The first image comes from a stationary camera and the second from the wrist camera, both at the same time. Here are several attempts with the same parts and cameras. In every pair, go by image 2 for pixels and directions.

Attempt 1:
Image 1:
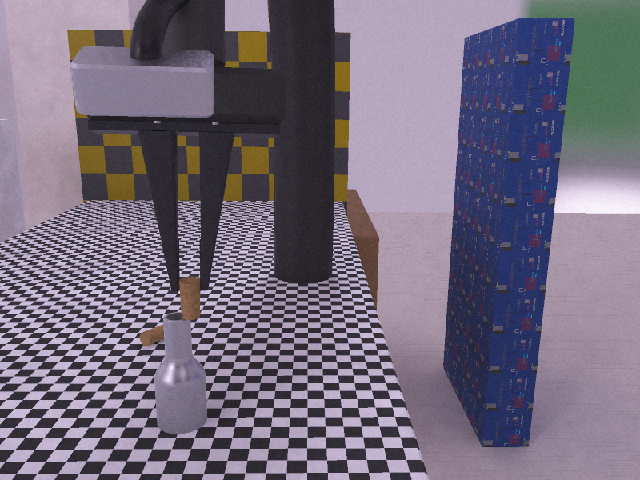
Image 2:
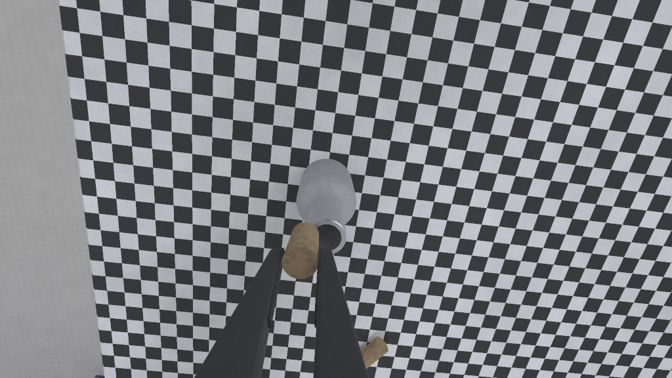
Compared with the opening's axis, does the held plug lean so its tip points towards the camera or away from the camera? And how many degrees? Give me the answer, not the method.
Away, 3.1 degrees

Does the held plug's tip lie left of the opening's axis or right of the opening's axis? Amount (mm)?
Left, 9 mm

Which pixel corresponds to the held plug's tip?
(305, 234)

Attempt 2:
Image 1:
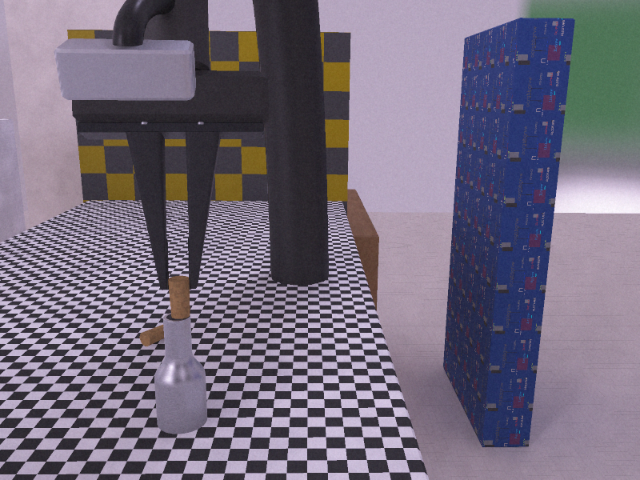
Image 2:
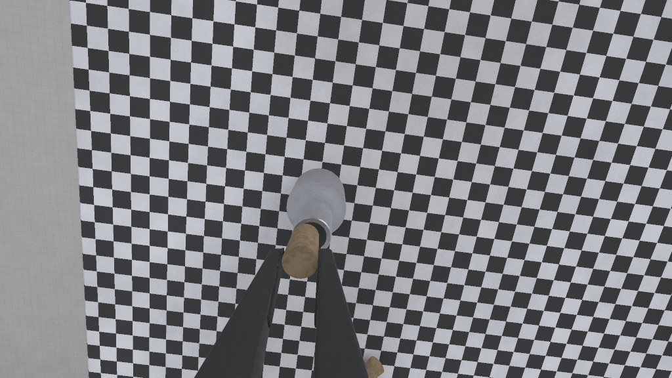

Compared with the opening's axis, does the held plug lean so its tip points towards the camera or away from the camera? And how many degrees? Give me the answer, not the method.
0.0 degrees

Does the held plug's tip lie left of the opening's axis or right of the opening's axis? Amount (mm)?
Left, 3 mm

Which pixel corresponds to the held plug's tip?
(305, 236)

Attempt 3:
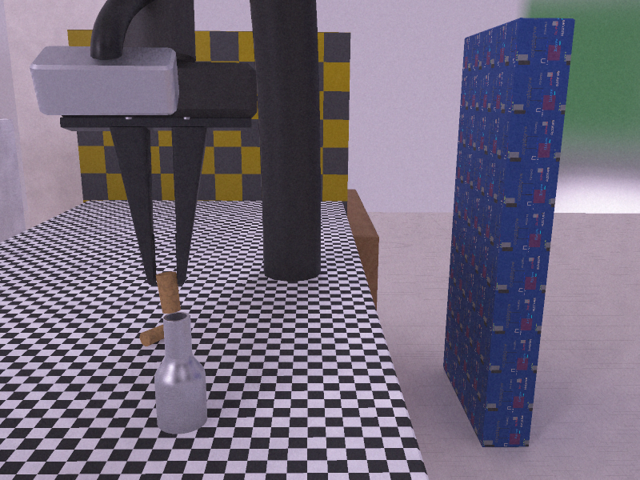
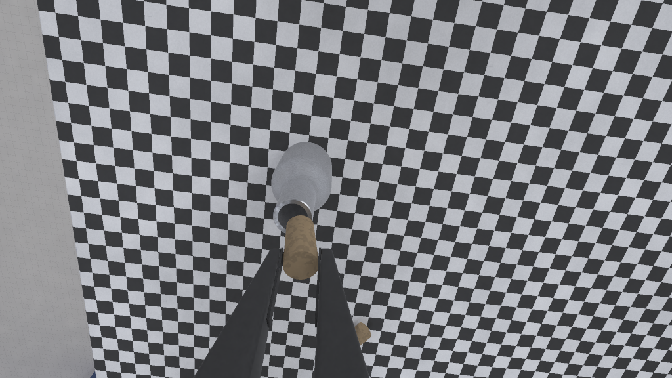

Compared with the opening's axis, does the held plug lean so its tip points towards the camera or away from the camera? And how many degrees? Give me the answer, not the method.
Towards, 6.0 degrees

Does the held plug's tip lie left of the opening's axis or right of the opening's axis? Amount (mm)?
Right, 4 mm

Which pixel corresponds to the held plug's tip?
(300, 226)
